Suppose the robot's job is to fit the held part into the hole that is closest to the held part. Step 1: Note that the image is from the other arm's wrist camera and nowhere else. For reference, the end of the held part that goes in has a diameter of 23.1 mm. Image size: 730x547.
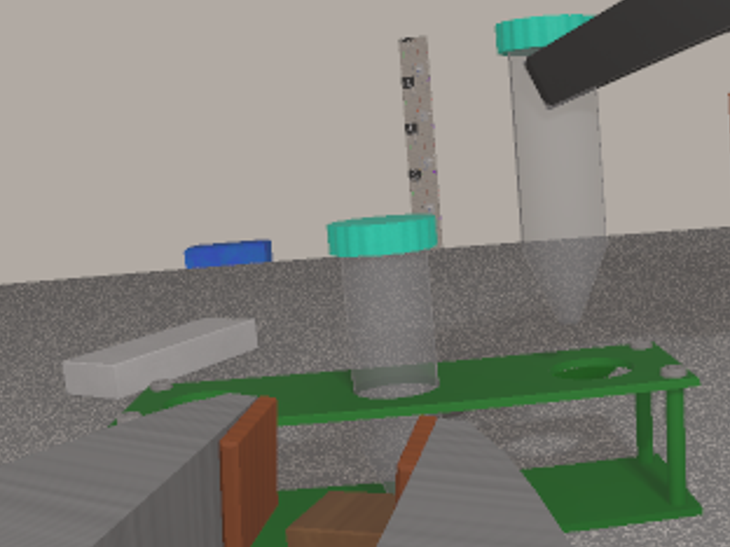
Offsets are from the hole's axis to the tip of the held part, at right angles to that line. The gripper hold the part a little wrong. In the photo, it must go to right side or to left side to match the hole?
Right side
